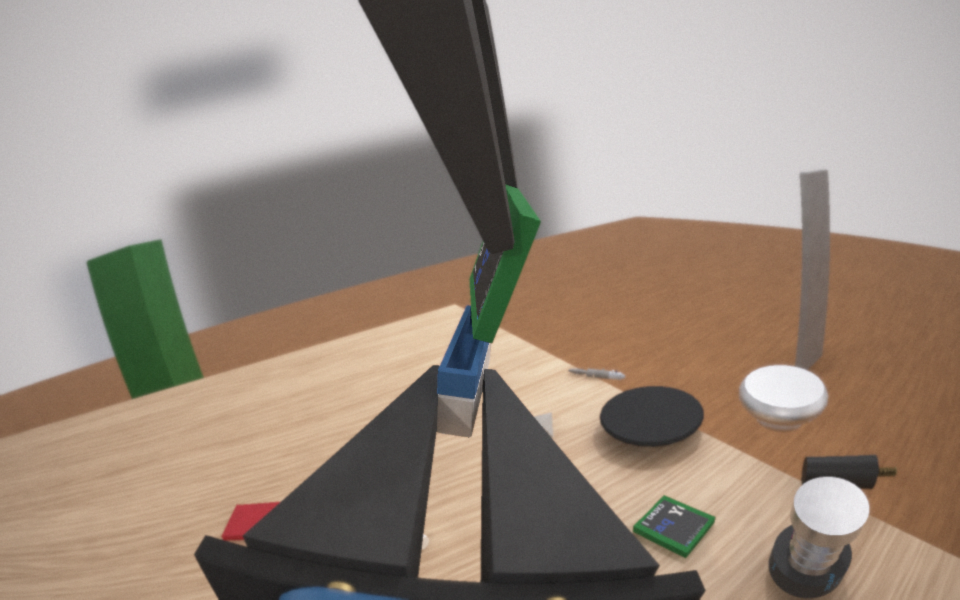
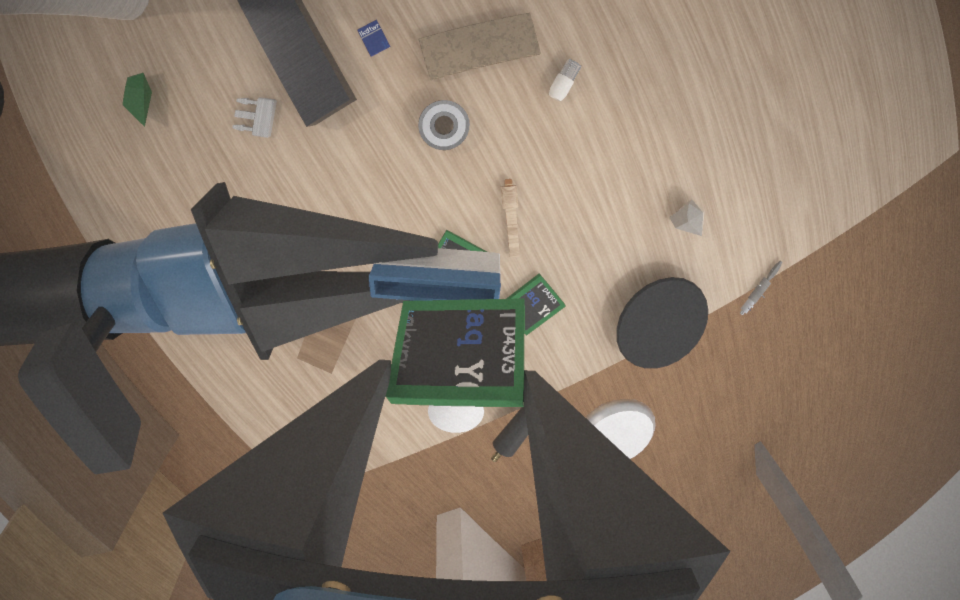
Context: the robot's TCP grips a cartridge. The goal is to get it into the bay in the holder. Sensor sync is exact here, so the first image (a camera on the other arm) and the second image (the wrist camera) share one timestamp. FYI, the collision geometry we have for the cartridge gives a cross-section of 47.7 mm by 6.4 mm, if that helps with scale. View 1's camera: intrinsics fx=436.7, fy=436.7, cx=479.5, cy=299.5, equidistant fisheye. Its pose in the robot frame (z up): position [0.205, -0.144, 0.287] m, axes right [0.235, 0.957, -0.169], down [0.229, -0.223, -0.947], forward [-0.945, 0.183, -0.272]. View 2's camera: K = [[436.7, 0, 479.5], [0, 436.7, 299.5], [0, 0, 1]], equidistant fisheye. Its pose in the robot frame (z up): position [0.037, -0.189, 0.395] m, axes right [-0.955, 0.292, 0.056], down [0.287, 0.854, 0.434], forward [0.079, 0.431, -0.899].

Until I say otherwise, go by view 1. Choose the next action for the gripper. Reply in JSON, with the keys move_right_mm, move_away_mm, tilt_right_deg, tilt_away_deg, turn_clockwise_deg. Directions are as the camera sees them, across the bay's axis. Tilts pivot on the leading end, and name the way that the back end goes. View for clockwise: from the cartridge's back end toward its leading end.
{"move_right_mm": -2.2, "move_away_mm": -12.0, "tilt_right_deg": -14, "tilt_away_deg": 3, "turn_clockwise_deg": 11}

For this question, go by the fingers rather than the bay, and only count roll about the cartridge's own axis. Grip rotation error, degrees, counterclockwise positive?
+11°

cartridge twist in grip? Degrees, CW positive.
-11°
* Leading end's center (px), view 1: (479, 307)
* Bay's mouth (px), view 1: (470, 334)
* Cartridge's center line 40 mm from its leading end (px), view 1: (517, 203)
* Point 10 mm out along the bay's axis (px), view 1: (472, 306)
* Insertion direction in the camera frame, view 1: [-0.08, 0.93, 0.36]
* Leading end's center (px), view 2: (463, 304)
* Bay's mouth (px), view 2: (433, 291)
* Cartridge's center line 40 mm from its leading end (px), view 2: (454, 399)
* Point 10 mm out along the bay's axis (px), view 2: (431, 308)
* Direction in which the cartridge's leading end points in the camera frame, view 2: [0.06, -0.81, 0.58]
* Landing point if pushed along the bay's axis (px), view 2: (464, 295)
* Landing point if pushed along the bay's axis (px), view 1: (478, 320)

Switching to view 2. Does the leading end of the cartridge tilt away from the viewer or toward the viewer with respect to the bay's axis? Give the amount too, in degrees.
Toward, 15°

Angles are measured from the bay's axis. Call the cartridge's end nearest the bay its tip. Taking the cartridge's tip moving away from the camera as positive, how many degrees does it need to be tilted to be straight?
15°
